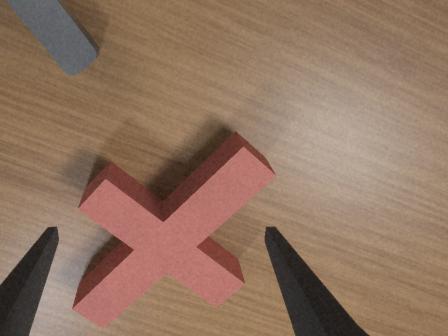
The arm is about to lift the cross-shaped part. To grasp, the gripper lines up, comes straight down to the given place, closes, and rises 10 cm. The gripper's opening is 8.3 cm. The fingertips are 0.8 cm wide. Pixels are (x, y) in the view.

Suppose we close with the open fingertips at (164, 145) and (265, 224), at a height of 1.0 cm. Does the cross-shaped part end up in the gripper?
Yes
